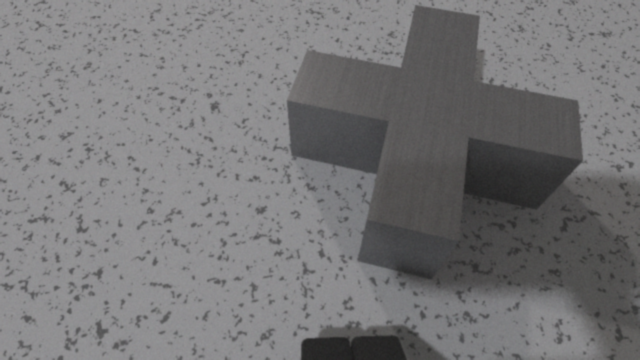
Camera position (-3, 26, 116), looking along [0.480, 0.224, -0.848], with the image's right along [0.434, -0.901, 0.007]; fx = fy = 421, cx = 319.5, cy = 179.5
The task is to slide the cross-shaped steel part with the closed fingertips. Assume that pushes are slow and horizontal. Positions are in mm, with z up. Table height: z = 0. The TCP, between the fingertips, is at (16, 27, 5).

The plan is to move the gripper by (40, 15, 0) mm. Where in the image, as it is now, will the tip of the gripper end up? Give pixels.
(358, 204)

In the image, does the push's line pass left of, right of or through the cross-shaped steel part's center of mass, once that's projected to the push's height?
Left of it

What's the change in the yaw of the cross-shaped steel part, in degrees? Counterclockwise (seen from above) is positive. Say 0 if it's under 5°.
-6
